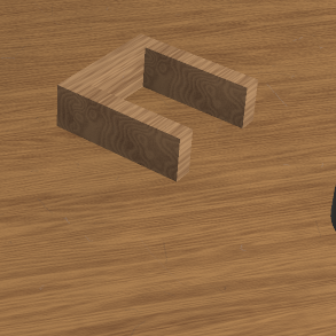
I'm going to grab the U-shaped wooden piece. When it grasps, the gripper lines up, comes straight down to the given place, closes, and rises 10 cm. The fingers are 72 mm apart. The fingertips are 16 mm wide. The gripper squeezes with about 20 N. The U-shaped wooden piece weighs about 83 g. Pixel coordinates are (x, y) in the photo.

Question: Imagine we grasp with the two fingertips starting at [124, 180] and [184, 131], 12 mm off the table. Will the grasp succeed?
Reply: Yes.
